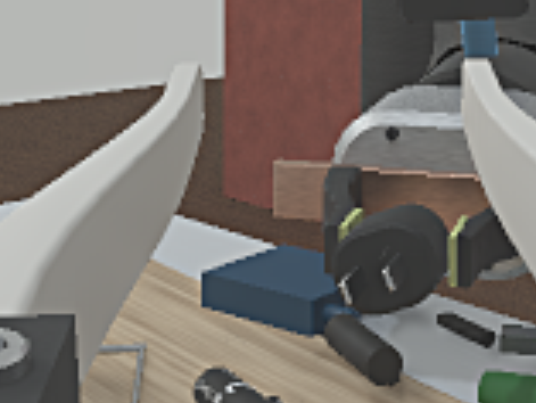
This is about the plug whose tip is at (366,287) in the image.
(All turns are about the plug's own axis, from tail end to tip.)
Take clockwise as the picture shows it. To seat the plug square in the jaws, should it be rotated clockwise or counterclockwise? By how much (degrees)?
Clockwise, 22.1 degrees
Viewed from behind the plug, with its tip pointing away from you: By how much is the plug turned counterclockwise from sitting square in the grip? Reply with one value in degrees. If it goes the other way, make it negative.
-22.1
